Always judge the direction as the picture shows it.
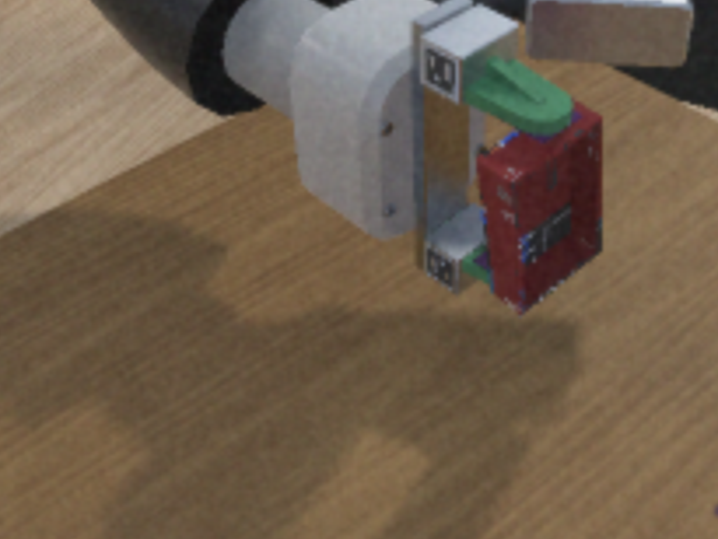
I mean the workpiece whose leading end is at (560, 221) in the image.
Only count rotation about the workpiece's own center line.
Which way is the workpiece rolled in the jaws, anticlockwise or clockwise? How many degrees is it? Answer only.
8° anticlockwise
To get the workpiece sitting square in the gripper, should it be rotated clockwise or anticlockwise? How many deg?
8° clockwise
